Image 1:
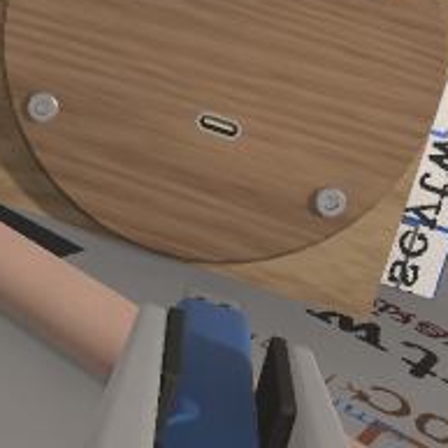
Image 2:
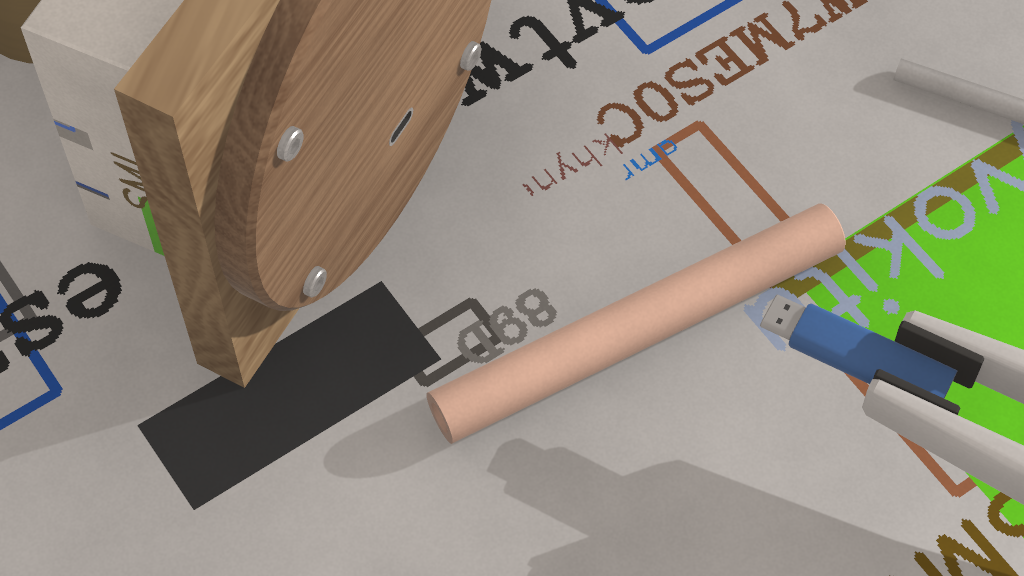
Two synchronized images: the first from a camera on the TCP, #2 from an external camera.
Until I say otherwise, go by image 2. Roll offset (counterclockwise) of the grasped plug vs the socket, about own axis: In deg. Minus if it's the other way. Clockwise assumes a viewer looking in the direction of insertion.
2

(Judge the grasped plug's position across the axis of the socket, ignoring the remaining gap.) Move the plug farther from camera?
No

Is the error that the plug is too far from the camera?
Yes

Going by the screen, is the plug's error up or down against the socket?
The error is down on the screen.

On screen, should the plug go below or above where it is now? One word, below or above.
above

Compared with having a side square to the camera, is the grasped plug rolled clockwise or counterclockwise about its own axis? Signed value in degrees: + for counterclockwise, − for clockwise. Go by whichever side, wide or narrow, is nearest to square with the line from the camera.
-27
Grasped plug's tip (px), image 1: (210, 301)
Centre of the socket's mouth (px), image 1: (218, 125)
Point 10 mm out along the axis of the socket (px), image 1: (219, 135)
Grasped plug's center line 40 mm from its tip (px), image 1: (209, 445)
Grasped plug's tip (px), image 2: (768, 310)
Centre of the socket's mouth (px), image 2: (401, 126)
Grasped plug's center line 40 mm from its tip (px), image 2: (945, 392)
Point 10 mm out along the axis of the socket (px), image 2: (441, 145)
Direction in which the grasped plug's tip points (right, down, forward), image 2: [-0.88, -0.42, 0.24]
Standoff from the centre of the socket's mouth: 0.0884 m
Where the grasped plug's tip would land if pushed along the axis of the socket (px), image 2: (403, 141)
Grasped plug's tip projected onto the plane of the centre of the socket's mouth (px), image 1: (211, 152)
